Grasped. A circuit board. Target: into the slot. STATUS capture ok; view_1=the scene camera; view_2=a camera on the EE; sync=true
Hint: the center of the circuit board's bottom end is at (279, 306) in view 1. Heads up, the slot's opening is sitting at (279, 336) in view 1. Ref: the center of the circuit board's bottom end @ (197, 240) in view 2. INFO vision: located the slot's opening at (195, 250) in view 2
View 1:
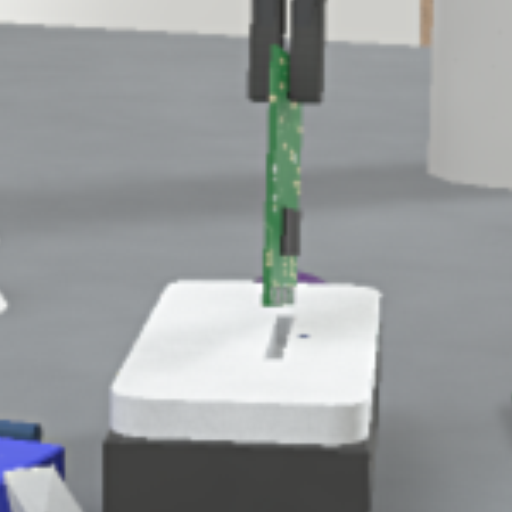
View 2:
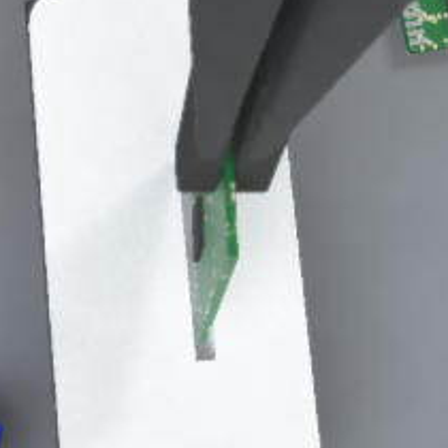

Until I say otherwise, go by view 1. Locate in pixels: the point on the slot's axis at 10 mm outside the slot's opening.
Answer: (280, 286)
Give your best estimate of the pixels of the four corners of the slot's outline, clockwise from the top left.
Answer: (276, 314), (294, 314), (282, 360), (262, 359)
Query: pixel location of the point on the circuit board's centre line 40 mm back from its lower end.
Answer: (286, 103)
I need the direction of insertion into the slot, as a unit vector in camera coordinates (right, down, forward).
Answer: [-0.01, 0.97, 0.24]
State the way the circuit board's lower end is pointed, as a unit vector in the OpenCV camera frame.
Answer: [-0.03, 1.00, 0.05]
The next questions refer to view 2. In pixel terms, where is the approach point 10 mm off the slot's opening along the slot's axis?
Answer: (201, 243)
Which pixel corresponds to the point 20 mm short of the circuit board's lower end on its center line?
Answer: (208, 201)
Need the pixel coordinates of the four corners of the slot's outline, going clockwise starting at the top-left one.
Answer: (175, 144), (195, 142), (216, 359), (195, 361)
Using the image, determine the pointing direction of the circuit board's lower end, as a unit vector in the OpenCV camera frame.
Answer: [0.00, 0.38, 0.92]
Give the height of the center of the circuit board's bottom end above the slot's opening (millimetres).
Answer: 6 mm
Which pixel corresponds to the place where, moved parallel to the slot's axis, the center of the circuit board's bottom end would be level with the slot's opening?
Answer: (193, 244)
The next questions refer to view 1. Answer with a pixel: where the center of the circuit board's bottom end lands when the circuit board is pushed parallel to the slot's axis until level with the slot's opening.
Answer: (278, 335)
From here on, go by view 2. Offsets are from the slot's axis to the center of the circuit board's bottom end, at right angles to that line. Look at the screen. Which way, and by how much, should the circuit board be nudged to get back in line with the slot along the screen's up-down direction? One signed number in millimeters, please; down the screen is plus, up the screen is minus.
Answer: +1 mm
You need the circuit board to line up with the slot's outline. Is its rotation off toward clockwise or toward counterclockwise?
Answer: It's off toward clockwise.
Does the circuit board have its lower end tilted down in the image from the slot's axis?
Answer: yes
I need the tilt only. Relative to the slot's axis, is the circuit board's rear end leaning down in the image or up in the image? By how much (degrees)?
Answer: up, 11.1°
